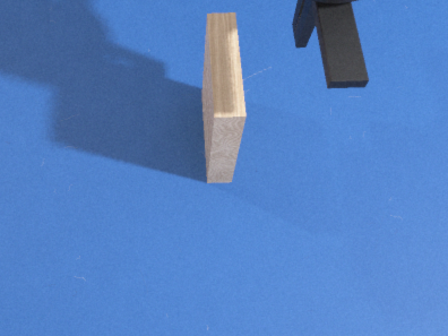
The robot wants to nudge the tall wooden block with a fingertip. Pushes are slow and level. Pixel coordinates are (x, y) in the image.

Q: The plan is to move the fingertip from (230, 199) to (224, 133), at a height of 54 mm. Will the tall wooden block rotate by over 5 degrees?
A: No.
